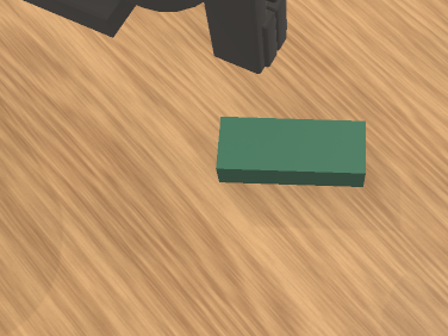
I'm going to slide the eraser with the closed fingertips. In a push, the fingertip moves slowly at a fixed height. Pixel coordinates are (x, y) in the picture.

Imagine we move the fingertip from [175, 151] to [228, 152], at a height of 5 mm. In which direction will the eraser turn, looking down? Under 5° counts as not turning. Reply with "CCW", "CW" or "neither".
neither
